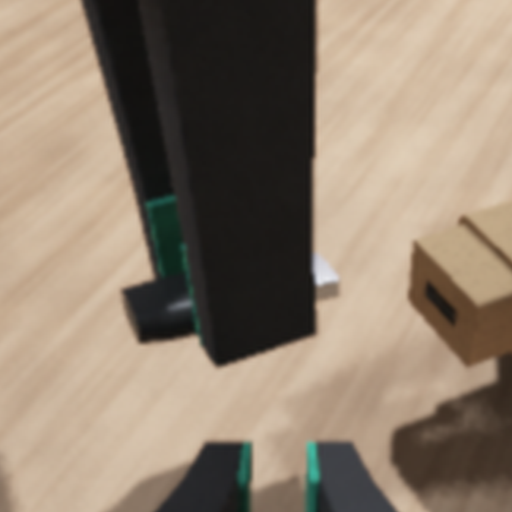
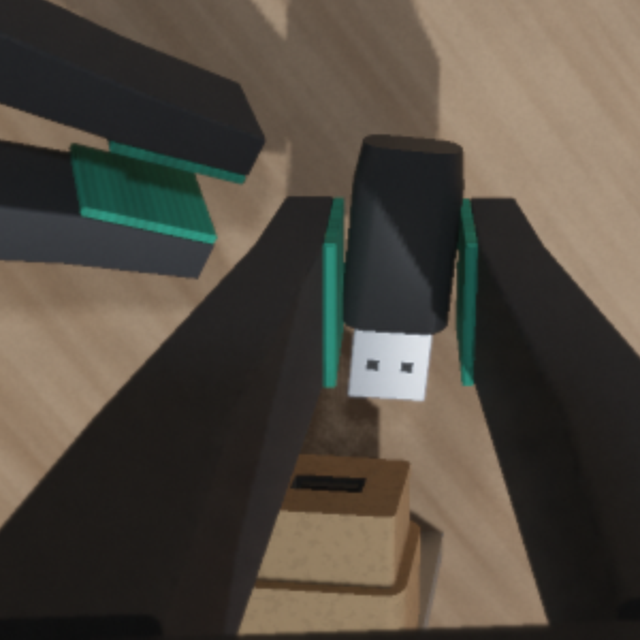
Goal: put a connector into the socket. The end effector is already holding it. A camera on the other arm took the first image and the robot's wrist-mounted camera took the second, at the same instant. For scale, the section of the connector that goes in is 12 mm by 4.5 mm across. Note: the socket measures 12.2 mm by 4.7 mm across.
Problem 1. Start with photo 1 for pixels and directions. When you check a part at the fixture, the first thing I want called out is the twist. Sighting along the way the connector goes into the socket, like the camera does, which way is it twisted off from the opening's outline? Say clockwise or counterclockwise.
counterclockwise
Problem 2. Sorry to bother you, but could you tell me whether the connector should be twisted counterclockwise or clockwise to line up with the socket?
Clockwise
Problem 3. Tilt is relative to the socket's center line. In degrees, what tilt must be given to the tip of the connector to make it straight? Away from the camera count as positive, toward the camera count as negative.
+2°
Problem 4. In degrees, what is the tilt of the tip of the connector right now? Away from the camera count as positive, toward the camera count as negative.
-2°
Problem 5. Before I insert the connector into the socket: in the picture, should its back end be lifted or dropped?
Dropped
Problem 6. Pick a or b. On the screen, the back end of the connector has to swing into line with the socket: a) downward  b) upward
a
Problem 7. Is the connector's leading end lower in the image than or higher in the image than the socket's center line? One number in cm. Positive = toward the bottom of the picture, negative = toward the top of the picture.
-1.31
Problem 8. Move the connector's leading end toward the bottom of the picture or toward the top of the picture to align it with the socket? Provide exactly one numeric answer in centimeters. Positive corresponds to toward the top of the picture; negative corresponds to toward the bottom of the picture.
-1.31
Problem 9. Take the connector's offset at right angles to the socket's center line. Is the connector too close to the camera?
No.
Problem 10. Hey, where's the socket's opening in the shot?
(440, 303)
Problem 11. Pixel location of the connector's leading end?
(329, 274)
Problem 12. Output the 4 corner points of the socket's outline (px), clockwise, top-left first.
(426, 278), (457, 311), (454, 328), (424, 295)
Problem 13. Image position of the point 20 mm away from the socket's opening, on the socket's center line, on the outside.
(359, 331)
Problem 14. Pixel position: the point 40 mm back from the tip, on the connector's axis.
(136, 315)
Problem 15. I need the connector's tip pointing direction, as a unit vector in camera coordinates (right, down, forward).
[0.91, -0.23, 0.35]
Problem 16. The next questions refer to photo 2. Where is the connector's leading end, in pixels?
(386, 391)
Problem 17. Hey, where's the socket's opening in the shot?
(328, 483)
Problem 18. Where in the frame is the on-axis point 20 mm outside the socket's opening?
(328, 374)
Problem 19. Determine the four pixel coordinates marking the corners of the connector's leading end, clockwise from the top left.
(349, 382), (424, 387), (424, 401), (347, 396)
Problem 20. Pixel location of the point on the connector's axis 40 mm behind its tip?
(412, 151)
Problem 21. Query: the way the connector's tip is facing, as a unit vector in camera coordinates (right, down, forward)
[-0.13, 0.96, 0.26]
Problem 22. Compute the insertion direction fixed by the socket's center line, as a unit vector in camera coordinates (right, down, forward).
[-0.04, 0.97, 0.22]
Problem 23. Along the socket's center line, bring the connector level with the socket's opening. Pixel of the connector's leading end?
(384, 512)
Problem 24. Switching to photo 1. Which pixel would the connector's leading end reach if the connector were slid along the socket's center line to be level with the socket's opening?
(416, 247)
